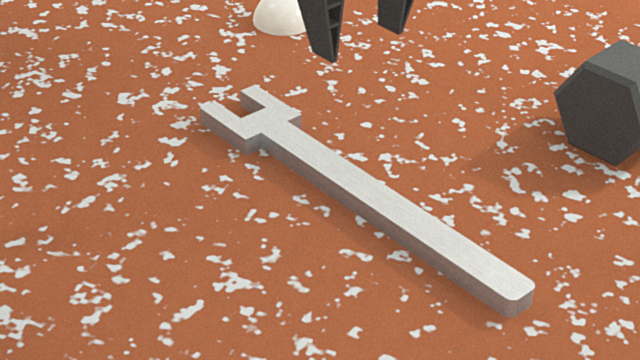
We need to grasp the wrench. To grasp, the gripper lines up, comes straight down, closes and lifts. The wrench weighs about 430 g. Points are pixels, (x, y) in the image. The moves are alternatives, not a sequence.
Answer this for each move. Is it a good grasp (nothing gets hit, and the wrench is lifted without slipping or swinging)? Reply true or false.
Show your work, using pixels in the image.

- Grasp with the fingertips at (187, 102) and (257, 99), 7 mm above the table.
Way in: a finger hits the wrench at (263, 100).
Answer: false

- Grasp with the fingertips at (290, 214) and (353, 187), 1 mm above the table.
Way in: a finger hits the wrench at (346, 166).
Answer: false

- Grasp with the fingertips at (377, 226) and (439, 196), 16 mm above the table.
Way in: clear.
Between the pads: nothing. They close 4 mm short of it.
Answer: false

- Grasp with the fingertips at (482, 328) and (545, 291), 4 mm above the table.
Way in: clear.
The fingers overlap it by 7 mm from their tips.
Width at the pads: 18 mm
Once gripped, the pads press on it head-on.
Weight: about 430 g
Center of mass: (344, 181), 122 mm horizontally from the middle of where it's gripped
That's more twist than the pads can resist.
Answer: false

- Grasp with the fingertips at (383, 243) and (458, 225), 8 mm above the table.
Way in: clear.
The fingers overlap it by 4 mm from their tips.
Width at the pads: 24 mm
Once gripped, the pads press on it about 15° from head-on.
Weight: about 430 g
Center of mass: (344, 181), 61 mm horizontally from the middle of where it's gripped
That's more twist than the pads can resist.
Answer: false
